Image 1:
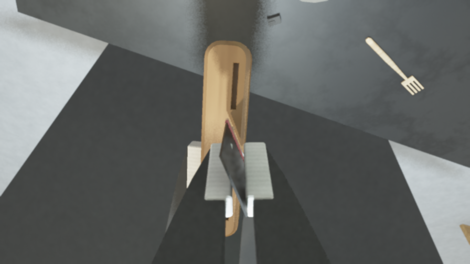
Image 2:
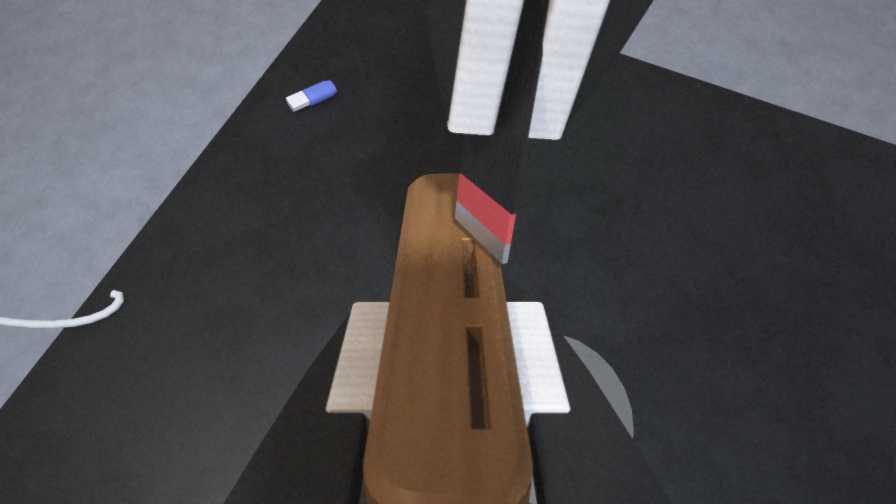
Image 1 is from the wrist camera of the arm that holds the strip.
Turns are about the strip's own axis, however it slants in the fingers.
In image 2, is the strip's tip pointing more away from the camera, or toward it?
Away
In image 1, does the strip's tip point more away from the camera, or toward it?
Away
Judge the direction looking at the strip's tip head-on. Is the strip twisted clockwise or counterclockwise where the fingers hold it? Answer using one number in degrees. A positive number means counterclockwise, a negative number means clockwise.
-21
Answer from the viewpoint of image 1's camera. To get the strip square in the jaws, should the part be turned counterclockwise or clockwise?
Clockwise
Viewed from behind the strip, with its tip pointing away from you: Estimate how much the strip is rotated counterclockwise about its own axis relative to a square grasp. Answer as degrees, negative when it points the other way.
+21
